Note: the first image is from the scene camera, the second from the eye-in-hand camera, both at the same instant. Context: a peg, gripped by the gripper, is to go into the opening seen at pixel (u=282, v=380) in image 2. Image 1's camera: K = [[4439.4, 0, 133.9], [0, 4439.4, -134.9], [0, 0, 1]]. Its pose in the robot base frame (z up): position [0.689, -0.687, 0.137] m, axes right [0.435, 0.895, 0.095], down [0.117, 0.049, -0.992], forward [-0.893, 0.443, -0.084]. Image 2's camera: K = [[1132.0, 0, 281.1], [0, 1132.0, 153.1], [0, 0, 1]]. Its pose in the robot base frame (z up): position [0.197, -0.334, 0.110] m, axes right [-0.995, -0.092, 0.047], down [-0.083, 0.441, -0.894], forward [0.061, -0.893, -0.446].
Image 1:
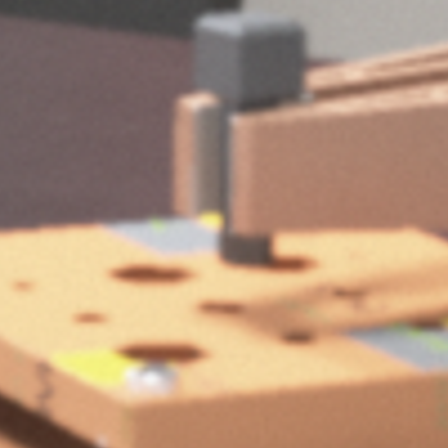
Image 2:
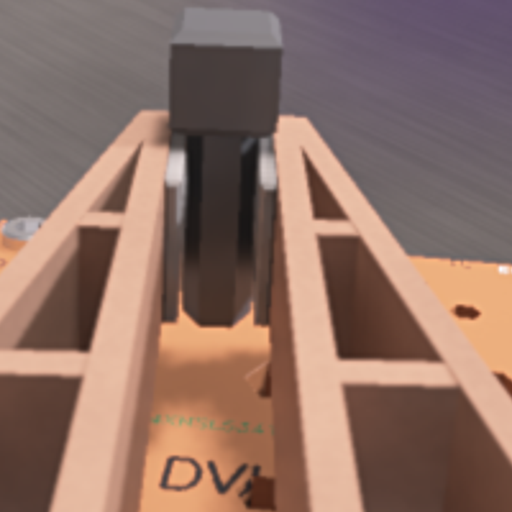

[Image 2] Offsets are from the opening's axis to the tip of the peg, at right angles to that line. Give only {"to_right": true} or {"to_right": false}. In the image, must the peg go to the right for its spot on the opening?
{"to_right": true}

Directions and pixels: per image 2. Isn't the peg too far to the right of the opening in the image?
No

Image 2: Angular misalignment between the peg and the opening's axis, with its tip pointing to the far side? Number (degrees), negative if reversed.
0

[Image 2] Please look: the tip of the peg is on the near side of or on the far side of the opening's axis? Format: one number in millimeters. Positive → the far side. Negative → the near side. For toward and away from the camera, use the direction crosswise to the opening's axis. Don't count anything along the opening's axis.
1

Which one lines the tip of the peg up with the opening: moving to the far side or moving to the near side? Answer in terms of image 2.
near side

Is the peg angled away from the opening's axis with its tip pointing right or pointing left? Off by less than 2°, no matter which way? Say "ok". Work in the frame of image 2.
ok

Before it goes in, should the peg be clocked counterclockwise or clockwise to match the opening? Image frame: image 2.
clockwise
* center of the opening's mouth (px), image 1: (222, 306)
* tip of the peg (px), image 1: (246, 265)
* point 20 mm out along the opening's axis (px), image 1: (225, 149)
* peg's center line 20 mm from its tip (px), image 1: (249, 105)
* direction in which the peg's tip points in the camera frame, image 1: [-0.01, 0.99, 0.12]
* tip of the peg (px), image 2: (216, 314)
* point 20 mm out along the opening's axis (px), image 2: (294, 204)
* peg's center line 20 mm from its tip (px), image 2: (223, 130)
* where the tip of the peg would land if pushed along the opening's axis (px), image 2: (213, 371)
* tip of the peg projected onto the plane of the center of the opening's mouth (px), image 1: (245, 318)
